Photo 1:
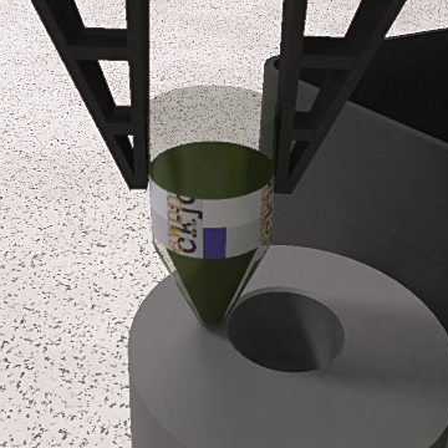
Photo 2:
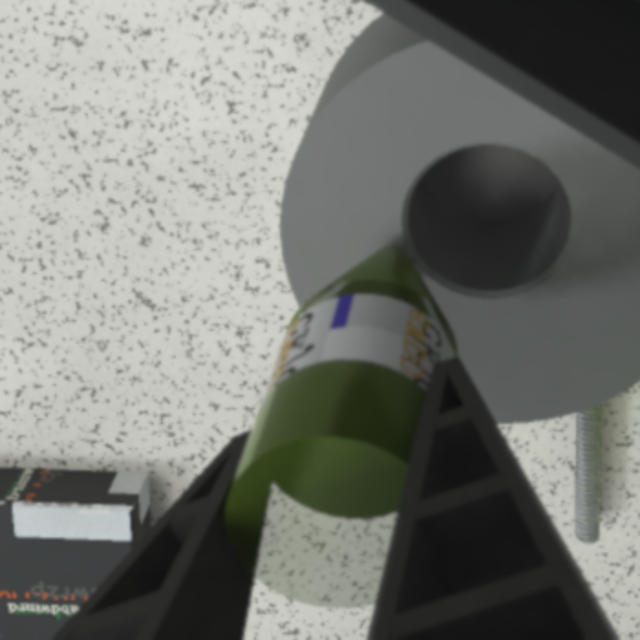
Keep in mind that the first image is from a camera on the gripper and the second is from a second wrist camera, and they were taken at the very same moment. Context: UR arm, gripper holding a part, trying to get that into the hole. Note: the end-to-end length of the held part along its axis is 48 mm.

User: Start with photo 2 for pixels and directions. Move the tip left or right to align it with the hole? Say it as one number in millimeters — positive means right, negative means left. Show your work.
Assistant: Tip at (391, 262), hole at (489, 222)
Gap along the axis ≈ 1.3 mm
Pushed straight in, it lands at (392, 257)
Its miss has a component of 91.7 px left
Scale that way ≈ 6.56 px/mm
Offset = 91.7 / 6.56 = 14.0 mm
Answer: 14.0
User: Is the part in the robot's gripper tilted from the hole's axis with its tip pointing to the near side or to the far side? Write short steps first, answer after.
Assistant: If it were straight, the part would be seen about 33° from end-on
It's seen about 35° from end-on
Its rear end leans 35 - 33 = 2° to the far side, so its tip points to the near side
Answer: near side
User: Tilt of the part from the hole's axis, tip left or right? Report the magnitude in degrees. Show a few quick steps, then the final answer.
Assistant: Tip at (391, 262)
30 mm back along its center line: (360, 403)
If it were straight, that would be at (364, 398)
The difference has a component of 3.4 px left
At about 8.04 px/mm, that's 3.4 / 8.04 = 0.4 mm
Its rear end leans asin(0.4 / 30) = 1° that way, so its tip points right
Answer: right, 1 degree
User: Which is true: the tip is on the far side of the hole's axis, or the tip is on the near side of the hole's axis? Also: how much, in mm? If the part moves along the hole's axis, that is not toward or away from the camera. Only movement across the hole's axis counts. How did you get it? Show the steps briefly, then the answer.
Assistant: Photo 2: tip at (391, 262), hole at (489, 222)
Photo 1: tip at (211, 319), hole at (286, 325)
Let g be the gap along the axis, d the offset away from photo 2's camera, and s the offset to the right in photo 2
s ≈ -14.0 mm
In photo 2 it looks 6.4 mm out along the axis: 0.51 g + 0.86 d + 0.07 s = 6.4
In photo 1 it looks -0.7 mm out along the axis: 0.76 g - 0.61 d - 0.23 s = -0.7
Solving: g = 1.2 mm, d = 7.9 mm
Answer: far side, 7.9 mm
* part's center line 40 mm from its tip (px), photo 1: (212, 149)
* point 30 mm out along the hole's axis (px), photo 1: (298, 204)
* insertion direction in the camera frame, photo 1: [-0.04, 0.91, 0.42]
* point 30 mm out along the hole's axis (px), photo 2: (483, 350)
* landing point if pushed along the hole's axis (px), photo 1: (211, 323)
